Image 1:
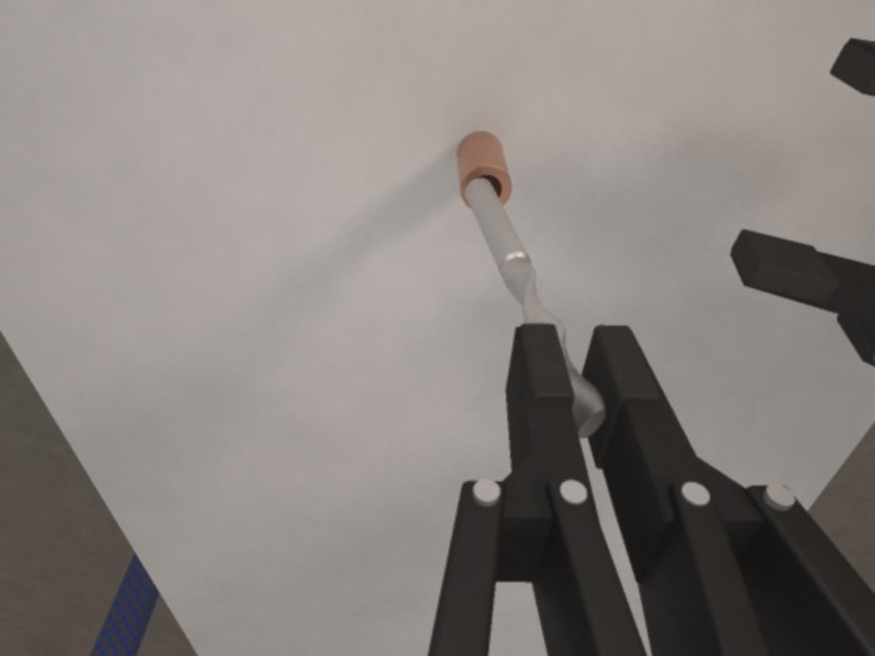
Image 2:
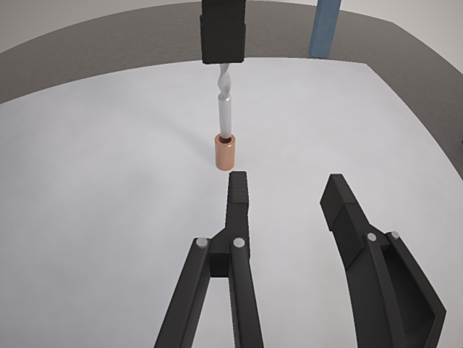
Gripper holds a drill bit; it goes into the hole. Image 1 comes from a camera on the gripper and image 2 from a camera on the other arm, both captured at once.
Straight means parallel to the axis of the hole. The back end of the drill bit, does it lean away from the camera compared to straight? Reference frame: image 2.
No
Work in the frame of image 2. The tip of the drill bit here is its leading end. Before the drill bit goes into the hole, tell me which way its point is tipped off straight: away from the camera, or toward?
Away
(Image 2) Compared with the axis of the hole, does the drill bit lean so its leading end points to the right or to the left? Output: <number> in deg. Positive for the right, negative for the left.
1
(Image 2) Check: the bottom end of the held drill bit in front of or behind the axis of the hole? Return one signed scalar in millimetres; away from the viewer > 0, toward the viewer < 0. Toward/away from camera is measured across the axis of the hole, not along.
3.4
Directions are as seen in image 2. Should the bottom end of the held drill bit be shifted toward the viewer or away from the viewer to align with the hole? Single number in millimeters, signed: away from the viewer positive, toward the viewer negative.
-3.4
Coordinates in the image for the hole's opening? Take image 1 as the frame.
[486, 189]
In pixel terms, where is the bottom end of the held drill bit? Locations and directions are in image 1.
[478, 189]
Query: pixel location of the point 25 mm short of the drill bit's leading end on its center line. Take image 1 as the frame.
[495, 224]
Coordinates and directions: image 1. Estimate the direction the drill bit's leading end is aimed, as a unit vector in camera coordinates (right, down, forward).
[-0.18, -0.66, 0.73]
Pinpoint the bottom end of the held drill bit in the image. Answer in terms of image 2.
[225, 134]
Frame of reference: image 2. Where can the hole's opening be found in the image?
[225, 139]
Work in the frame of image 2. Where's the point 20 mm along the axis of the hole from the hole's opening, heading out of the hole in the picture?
[225, 122]
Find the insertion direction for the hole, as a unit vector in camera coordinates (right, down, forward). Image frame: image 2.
[-0.02, 0.62, 0.79]
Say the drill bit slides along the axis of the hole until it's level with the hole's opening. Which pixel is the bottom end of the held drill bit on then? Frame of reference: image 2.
[225, 136]
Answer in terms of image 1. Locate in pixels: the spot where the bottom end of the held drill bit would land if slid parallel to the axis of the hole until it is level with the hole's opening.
[477, 186]
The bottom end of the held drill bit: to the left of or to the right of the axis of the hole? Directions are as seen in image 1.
Left
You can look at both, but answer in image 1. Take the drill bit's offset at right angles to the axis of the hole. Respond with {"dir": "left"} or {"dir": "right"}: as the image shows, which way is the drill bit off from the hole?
{"dir": "left"}
